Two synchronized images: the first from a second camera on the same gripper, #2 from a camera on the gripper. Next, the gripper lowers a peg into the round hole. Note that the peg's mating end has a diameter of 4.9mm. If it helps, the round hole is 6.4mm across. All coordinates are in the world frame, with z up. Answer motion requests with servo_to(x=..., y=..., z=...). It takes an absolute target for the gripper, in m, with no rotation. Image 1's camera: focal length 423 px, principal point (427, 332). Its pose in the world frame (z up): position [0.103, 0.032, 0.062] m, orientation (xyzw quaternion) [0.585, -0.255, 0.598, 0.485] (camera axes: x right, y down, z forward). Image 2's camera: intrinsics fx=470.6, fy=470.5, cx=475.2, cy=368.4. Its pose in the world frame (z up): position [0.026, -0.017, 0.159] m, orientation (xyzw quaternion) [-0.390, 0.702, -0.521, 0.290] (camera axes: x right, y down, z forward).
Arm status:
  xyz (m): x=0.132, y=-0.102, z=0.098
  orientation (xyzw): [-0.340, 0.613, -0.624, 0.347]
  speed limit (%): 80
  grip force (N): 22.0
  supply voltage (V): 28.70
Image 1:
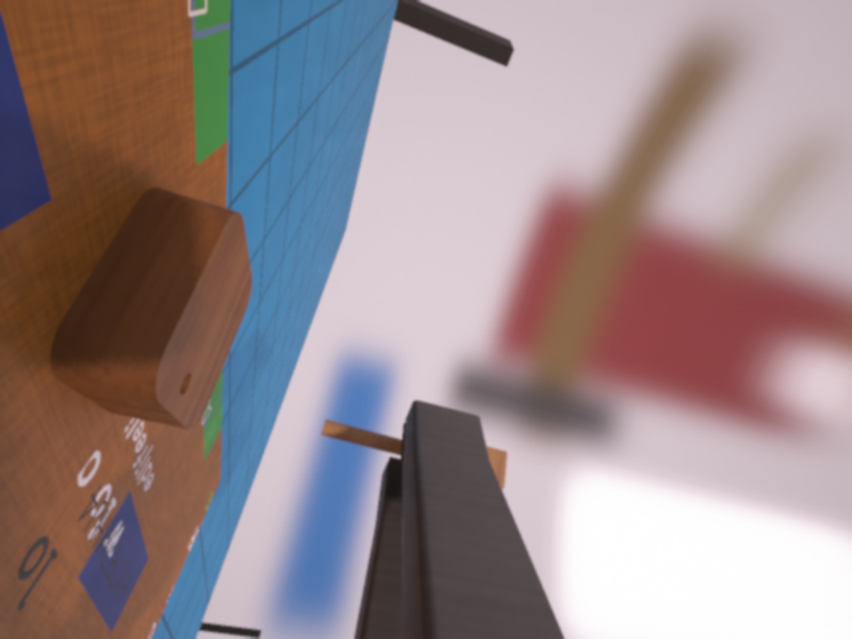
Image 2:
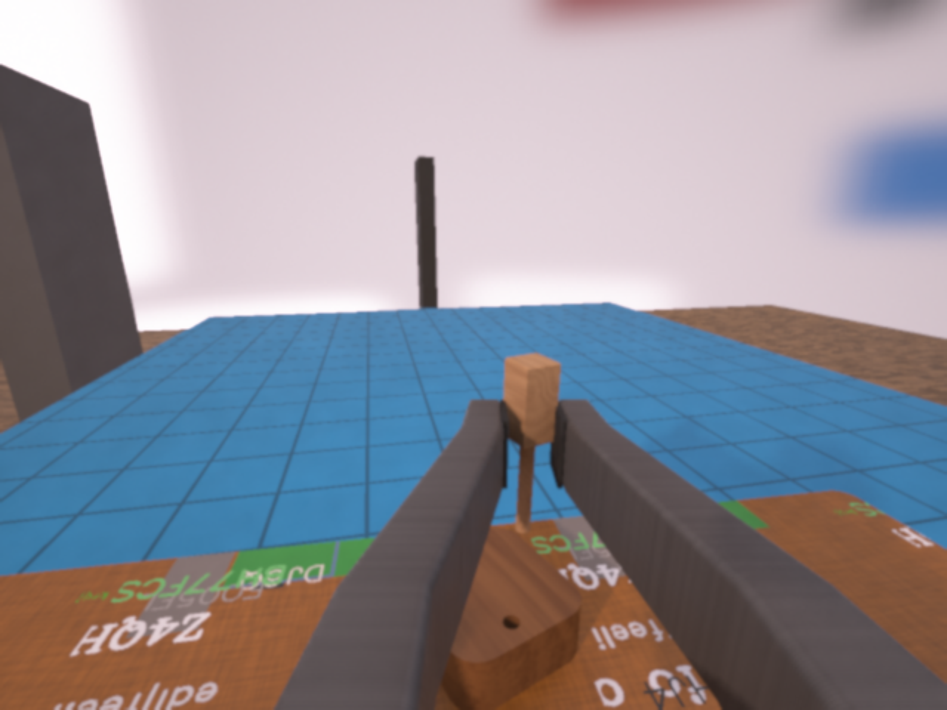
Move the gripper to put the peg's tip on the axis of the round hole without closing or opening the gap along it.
servo_to(x=0.135, y=-0.101, z=0.098)

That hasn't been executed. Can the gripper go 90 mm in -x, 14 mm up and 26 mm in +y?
servo_to(x=0.042, y=-0.076, z=0.112)
